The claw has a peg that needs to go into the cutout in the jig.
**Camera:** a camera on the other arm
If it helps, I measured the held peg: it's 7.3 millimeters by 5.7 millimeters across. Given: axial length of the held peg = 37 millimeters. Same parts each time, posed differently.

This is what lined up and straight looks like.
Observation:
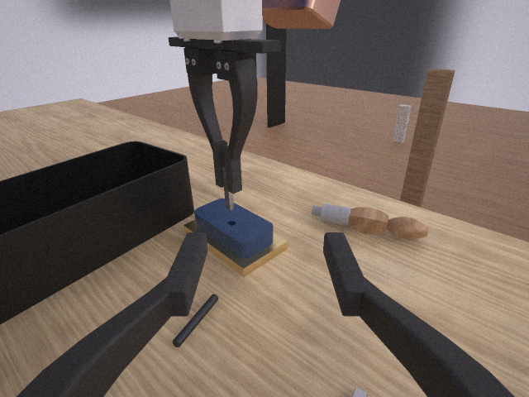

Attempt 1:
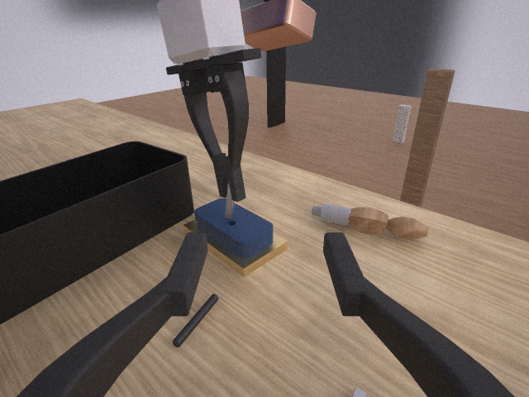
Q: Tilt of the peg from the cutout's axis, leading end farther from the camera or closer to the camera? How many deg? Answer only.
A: 6° closer
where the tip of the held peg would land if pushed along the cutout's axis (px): (229, 220)

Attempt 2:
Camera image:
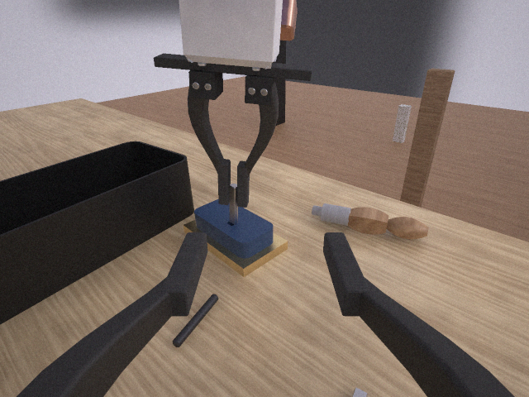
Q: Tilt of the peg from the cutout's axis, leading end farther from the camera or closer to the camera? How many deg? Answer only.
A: 5° farther
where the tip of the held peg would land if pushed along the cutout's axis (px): (233, 224)

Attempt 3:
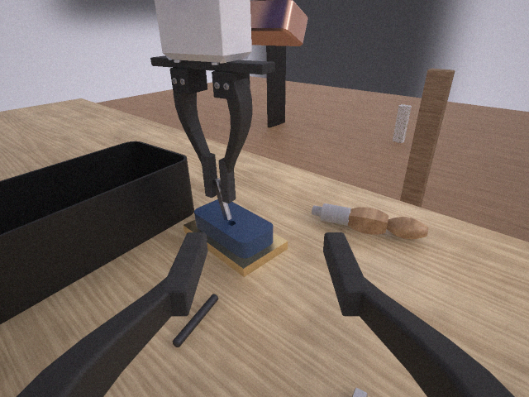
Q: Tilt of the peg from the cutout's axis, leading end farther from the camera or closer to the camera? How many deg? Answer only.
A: 14° closer
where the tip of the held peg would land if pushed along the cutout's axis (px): (228, 221)

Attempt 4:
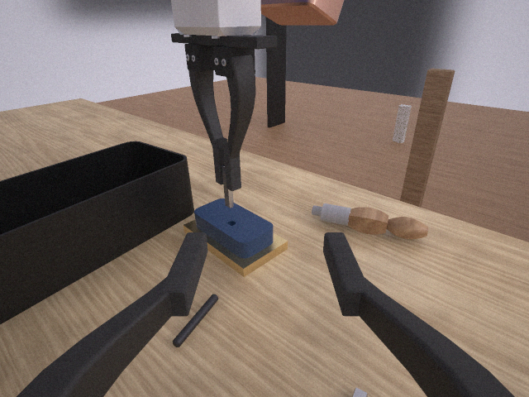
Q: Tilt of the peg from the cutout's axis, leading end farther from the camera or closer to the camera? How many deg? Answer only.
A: 0°
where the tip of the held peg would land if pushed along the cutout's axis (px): (230, 223)

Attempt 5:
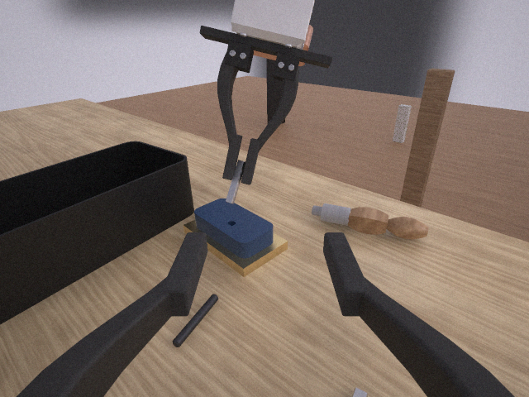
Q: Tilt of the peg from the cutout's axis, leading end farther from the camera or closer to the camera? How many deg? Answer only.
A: 23° closer
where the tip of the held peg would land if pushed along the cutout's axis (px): (231, 222)

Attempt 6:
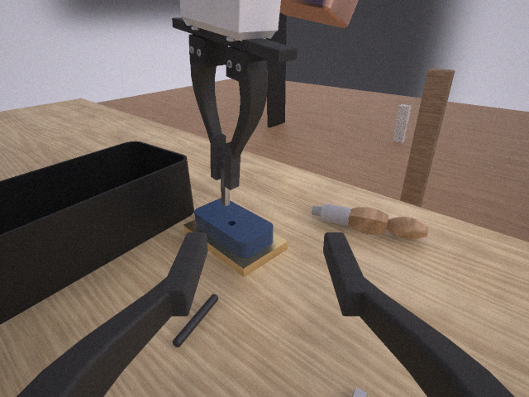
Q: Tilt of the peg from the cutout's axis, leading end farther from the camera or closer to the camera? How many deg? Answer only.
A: 3° closer
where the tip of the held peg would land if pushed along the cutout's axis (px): (227, 225)

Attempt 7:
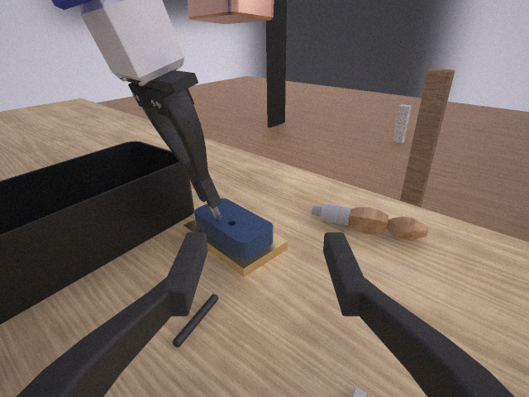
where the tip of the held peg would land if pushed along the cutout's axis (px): (218, 219)
